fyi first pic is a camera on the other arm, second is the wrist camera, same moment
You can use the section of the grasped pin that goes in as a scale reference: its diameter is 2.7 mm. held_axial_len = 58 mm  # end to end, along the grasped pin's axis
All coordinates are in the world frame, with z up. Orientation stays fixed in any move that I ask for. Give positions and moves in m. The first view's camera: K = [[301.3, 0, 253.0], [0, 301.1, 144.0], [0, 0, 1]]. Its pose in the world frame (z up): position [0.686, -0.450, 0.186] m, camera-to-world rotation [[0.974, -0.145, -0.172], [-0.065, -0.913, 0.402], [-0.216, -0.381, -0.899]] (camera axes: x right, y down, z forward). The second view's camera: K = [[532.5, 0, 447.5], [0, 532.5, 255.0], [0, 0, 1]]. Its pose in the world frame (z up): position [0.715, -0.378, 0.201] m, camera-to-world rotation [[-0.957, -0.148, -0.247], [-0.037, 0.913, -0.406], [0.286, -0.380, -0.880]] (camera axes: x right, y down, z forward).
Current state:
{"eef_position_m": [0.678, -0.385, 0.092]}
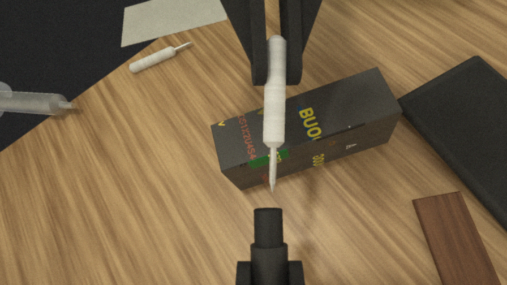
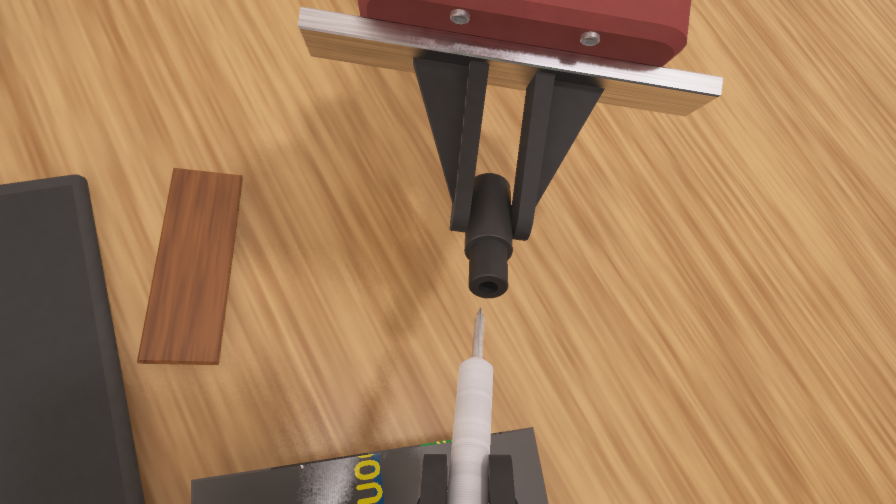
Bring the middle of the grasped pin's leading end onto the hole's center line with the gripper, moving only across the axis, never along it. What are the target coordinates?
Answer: [0.676, -0.385, 0.094]

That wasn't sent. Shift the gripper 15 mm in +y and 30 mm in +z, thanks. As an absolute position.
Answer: [0.678, -0.370, 0.122]
